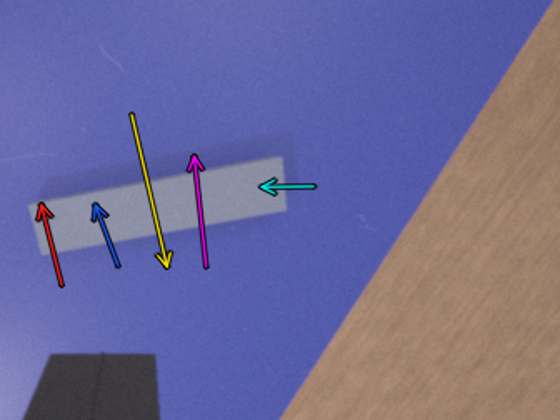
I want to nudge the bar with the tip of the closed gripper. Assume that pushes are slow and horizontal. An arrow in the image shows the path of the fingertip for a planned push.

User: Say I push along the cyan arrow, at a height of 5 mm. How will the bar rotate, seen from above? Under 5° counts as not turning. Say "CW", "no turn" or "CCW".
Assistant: no turn
